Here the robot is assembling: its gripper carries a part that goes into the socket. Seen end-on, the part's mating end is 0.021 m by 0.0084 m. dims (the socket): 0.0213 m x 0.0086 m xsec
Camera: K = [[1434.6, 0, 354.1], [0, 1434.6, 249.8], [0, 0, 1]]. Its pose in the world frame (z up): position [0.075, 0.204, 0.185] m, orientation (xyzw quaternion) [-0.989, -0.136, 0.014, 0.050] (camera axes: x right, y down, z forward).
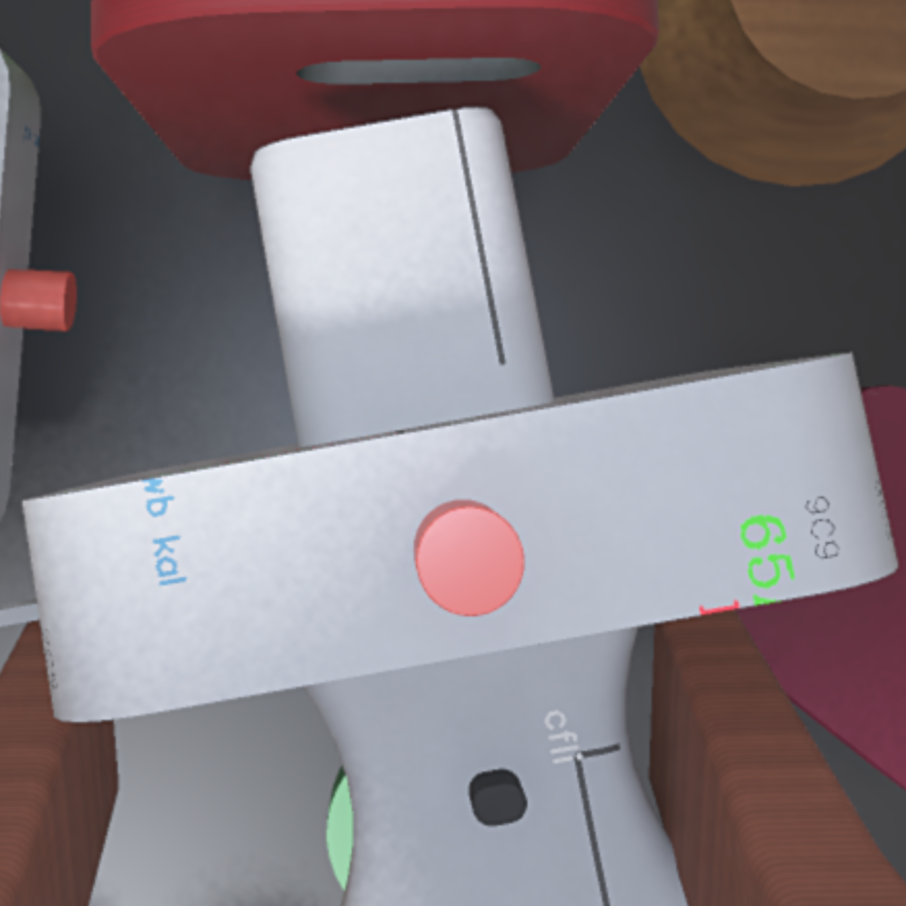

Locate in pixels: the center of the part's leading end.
(373, 134)
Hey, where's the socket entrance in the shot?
(418, 71)
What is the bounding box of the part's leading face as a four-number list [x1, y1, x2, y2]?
[255, 108, 491, 158]
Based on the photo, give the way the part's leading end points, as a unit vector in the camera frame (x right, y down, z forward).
[-0.17, -0.98, 0.11]
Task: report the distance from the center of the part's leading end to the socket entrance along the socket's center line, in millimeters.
6.3 mm
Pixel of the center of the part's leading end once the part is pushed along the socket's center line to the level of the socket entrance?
(372, 58)
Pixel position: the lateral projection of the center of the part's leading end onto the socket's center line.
(420, 143)
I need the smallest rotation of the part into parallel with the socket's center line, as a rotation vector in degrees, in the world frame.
[1, 0, -9]
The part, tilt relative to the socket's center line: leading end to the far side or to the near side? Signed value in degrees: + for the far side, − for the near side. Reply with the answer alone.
0
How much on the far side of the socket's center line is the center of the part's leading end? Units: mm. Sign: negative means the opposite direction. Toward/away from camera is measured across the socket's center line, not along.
-5.1
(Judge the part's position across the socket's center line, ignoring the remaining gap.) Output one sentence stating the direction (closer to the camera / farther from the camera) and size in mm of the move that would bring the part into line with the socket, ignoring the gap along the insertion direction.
Move it 5.1 mm farther from the camera.
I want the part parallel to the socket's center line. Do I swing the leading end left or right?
right
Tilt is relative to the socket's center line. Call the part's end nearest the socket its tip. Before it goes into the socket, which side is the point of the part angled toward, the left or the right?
It's angled toward the left.
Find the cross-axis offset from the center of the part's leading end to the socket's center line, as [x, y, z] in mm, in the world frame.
[3.8, 1.2, -5.0]
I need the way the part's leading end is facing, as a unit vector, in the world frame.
[-0.43, 0.90, -0.01]
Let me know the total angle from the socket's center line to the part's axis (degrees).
9 degrees
